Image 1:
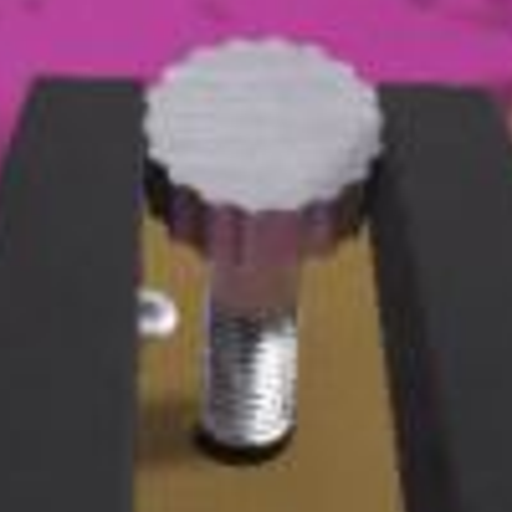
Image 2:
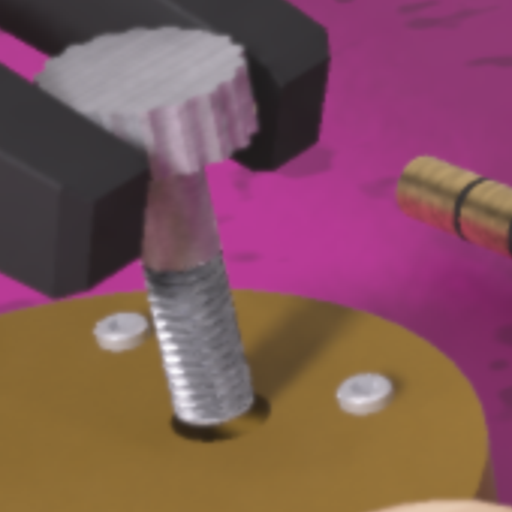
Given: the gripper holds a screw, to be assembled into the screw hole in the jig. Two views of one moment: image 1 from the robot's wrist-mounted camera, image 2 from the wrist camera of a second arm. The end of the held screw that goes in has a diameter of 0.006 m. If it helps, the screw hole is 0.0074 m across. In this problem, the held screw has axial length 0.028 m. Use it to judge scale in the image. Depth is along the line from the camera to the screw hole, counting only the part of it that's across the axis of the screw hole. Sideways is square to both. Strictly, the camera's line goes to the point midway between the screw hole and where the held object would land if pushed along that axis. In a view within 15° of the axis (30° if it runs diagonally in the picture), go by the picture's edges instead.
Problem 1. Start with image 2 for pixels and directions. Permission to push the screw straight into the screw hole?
Yes. It's lined up and straight, so push it straight in.
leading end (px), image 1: (245, 413)
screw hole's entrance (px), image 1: (239, 423)
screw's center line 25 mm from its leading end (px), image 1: (261, 153)
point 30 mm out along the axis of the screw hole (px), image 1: (259, 106)
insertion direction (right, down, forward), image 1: [-0.03, 0.83, 0.55]
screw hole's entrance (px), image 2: (221, 415)
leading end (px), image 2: (214, 405)
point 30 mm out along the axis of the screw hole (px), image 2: (139, 50)
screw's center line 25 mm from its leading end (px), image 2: (147, 103)
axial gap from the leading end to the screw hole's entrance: 1.1 mm
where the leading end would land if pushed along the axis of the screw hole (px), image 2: (217, 417)
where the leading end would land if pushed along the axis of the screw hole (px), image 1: (244, 423)
